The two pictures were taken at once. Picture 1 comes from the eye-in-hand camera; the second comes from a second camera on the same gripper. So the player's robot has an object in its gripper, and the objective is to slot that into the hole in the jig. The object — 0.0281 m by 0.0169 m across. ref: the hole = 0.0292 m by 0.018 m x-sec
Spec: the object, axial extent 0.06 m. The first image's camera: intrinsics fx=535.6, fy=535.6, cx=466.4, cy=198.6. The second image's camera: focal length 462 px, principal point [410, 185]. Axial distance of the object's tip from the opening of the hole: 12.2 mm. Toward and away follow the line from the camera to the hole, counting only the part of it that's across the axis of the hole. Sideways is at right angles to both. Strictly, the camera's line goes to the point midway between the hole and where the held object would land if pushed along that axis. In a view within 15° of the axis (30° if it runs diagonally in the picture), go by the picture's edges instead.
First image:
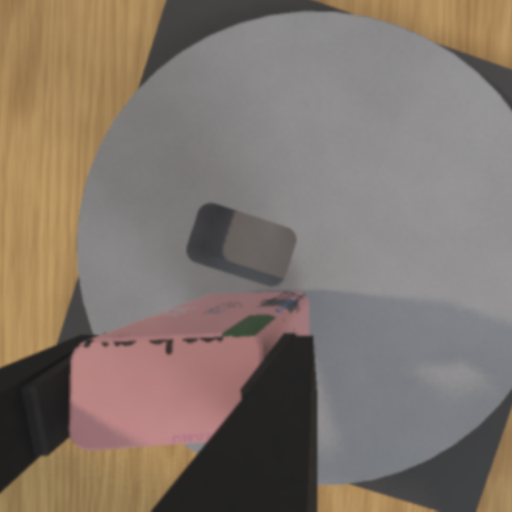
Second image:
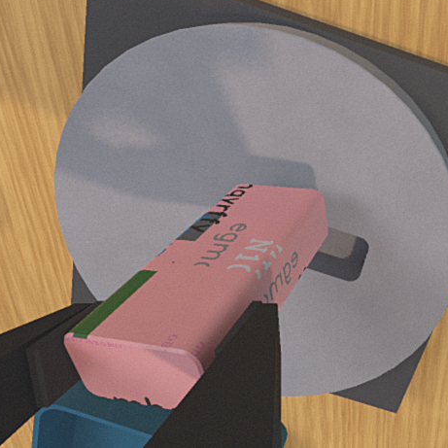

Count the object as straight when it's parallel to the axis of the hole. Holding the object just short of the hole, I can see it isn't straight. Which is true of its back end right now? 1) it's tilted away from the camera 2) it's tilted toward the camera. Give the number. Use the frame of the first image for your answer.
2

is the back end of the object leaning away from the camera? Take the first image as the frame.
no

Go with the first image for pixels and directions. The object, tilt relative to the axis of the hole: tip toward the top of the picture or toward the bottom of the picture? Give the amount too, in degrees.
Down, 1°

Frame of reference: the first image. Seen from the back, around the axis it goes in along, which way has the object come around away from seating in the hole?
Counterclockwise

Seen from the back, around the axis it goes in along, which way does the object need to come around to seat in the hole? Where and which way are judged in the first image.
Clockwise

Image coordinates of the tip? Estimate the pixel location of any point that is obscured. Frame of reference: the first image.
[254, 324]

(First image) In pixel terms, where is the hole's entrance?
[241, 244]

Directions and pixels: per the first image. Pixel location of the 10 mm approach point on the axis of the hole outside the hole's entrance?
[227, 249]

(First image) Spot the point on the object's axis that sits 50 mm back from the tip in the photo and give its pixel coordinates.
[190, 373]

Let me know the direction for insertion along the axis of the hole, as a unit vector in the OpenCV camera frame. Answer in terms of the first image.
[-0.04, -0.04, 1.00]

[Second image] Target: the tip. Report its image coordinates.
[282, 211]

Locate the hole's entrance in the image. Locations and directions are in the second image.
[322, 249]

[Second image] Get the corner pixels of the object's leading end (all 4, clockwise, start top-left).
[235, 184], [322, 190], [328, 237], [245, 229]

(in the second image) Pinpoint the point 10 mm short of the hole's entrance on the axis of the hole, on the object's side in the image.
[315, 265]

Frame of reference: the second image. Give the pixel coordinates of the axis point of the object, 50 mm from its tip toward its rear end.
[174, 335]

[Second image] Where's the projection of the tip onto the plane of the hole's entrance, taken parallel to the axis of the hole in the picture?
[294, 195]

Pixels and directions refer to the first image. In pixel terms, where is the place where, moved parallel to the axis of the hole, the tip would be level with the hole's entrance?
[269, 312]
